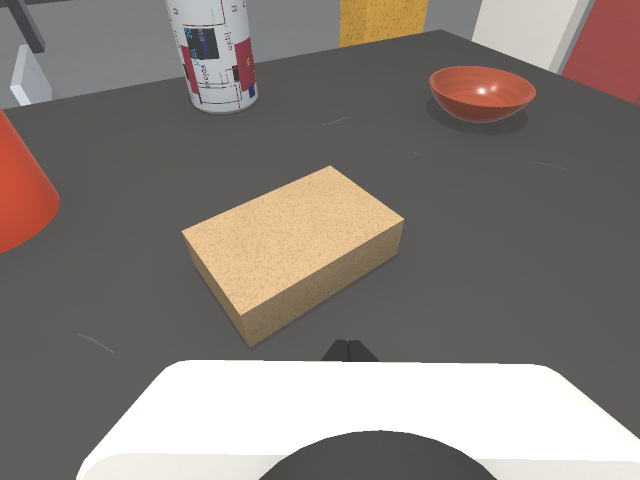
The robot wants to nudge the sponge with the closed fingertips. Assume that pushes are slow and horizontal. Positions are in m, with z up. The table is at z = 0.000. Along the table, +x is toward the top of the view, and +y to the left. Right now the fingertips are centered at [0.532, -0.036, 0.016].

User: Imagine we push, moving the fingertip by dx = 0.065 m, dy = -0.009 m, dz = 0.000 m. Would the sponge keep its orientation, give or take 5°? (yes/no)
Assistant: no

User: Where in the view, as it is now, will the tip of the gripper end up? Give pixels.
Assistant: [357, 239]
